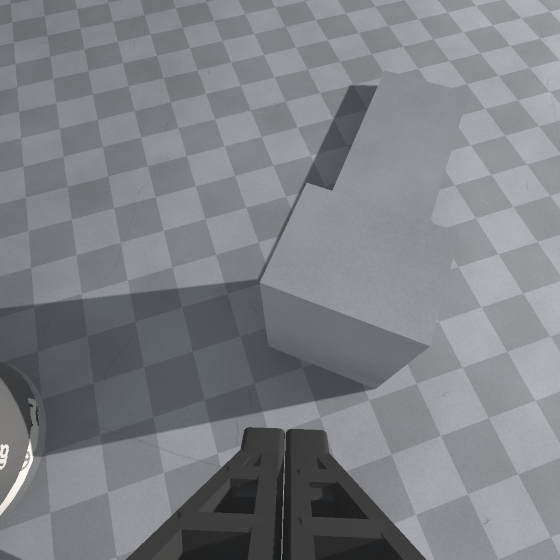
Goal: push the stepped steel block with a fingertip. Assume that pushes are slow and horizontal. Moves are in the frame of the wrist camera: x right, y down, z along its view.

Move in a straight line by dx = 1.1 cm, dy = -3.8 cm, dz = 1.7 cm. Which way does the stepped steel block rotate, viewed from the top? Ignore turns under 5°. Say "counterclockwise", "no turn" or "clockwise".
no turn
